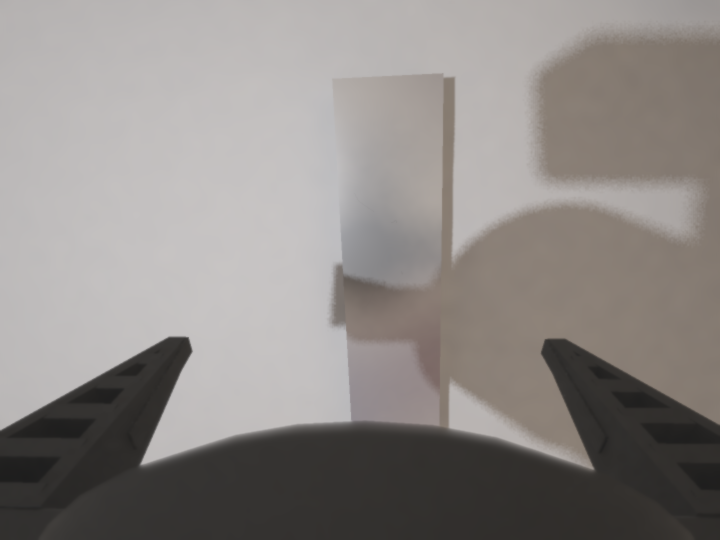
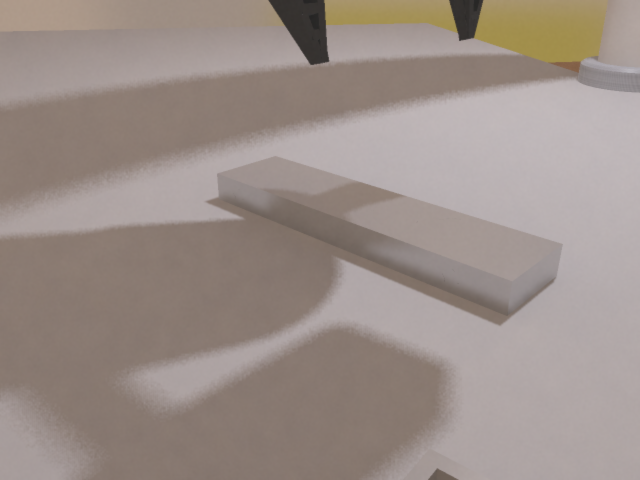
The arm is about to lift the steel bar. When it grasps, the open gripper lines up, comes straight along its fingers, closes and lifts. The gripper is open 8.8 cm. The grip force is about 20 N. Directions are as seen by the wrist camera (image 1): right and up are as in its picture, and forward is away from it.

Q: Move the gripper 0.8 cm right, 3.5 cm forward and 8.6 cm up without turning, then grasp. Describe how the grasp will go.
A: The fingers miss it, and close on air.

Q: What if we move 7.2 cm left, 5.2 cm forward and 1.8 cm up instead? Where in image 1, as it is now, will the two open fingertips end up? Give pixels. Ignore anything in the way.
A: (61, 272) and (289, 272)

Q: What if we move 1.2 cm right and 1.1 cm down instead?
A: (238, 387) and (590, 389)

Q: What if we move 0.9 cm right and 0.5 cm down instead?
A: (225, 362) and (577, 364)

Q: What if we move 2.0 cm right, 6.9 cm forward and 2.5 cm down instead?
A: (307, 371) and (513, 372)

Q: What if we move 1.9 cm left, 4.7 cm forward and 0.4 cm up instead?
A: (194, 308) and (430, 309)

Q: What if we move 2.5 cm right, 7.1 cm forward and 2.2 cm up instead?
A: (320, 262) and (523, 262)

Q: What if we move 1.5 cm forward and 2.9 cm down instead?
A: (213, 434) and (517, 437)
